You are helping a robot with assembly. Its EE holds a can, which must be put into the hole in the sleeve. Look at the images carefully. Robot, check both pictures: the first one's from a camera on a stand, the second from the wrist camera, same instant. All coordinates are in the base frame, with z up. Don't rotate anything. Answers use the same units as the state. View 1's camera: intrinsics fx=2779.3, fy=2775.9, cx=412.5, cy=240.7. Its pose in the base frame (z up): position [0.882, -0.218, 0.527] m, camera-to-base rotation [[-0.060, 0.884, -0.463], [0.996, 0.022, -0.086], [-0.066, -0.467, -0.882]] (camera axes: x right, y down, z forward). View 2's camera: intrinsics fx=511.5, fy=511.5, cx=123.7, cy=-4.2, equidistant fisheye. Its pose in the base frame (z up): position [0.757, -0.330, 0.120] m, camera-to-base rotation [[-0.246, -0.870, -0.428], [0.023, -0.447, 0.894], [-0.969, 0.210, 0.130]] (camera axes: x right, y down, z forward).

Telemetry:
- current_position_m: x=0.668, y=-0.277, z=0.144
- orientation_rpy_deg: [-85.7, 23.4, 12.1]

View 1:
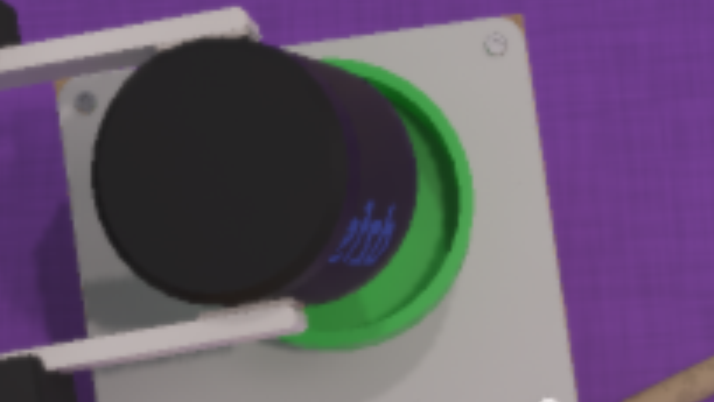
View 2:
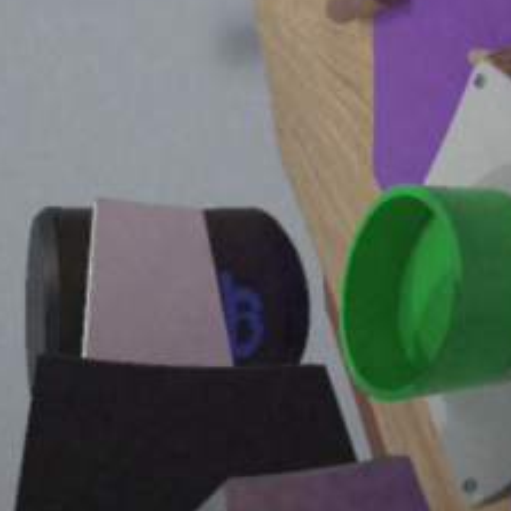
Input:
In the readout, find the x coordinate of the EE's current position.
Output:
0.668
